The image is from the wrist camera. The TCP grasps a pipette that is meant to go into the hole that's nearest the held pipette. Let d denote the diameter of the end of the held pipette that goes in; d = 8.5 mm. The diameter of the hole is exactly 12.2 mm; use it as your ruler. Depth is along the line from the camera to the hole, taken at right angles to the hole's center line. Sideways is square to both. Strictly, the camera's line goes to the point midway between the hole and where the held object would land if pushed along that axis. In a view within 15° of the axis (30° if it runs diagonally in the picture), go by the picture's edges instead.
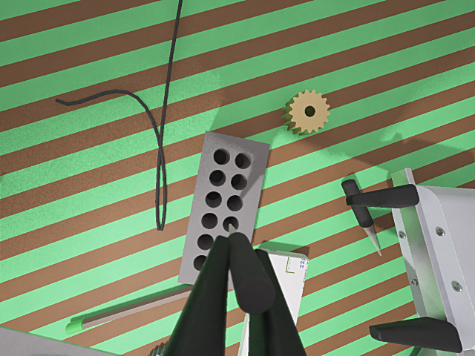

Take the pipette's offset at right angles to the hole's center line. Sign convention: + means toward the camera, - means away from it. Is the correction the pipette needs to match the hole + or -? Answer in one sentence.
The correction is -.
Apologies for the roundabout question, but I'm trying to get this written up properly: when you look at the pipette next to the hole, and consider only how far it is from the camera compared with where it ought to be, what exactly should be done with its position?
Move it farther from the camera
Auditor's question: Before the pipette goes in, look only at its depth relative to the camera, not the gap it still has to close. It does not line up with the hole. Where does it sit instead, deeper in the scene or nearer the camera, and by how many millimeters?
Nearer the camera, 4.5 mm
